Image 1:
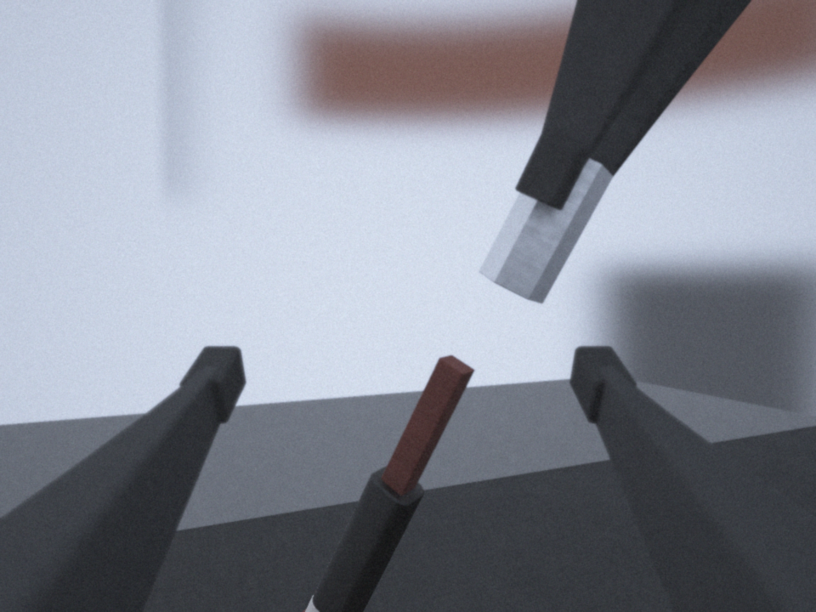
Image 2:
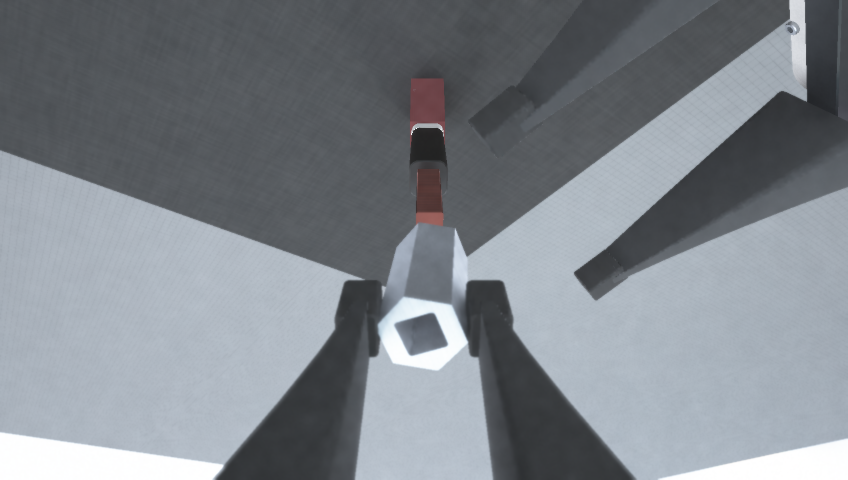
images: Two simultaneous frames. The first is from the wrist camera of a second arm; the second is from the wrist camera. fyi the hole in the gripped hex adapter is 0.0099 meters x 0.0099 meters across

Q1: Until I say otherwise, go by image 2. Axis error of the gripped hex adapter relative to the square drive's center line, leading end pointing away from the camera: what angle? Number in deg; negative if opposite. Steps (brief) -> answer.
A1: If it were straight, the gripped hex adapter would be seen about 27° from end-on
It's seen about 27° from end-on
Its rear end leans 27 - 27 = 0°
So: 0

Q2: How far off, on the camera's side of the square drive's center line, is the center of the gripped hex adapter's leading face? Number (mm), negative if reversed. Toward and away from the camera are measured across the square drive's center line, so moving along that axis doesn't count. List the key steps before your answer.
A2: Image 2: leading end at [432, 252], square drive at [429, 225]
Image 1: leading end at [510, 287], square drive at [457, 364]
Let g be the gap along the axis, d the offset away from image 2's camera, and s the offset to the right in image 2
s ≈ 0.6 mm
In image 2 it looks 8.1 mm out along the axis: 0.41 g + 0.91 d = 8.1
In image 1 it looks 27.2 mm out along the axis: 0.95 g + 0.1 d - 0.3 s = 27.2
Solving: g = 29.3 mm, d = -4.3 mm
So: +4.3

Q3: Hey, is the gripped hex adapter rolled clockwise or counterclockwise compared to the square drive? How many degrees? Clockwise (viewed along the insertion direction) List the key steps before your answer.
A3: Across its leading end, its midline runs from [403, 261] to [461, 243]
Matched to the square drive, that would run from [401, 251] to [463, 253]
So it's rolled about 21° counterclockwise
So: 21° counterclockwise

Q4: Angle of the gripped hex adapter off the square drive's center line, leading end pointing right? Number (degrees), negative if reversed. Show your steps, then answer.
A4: Leading end at [432, 252]
30 mm back along its center line: [424, 309]
If it were straight, that would be at [433, 309]
The difference has a component of 9.0 px left
At about 4.12 px/mm, that's 9.0 / 4.12 = 2.2 mm
Its rear end leans asin(2.2 / 30) = 4° that way, so its leading end points right
So: +4
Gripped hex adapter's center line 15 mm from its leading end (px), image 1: [534, 242]
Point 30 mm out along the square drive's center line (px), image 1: [499, 279]
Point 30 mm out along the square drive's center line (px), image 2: [430, 266]
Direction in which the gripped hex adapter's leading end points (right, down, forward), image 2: [0.07, -0.43, 0.90]
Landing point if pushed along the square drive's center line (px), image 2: [430, 213]
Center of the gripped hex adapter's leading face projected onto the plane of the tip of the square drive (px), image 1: [468, 371]

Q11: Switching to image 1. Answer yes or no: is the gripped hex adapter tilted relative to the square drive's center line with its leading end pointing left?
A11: Yes

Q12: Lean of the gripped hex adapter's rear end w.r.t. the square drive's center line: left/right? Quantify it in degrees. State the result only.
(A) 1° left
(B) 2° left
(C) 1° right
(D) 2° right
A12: D

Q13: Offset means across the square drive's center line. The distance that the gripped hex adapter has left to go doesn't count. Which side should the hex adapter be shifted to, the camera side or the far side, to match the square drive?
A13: The far side, 1.9 mm.

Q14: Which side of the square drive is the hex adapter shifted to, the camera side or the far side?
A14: The camera side, 1.9 mm.
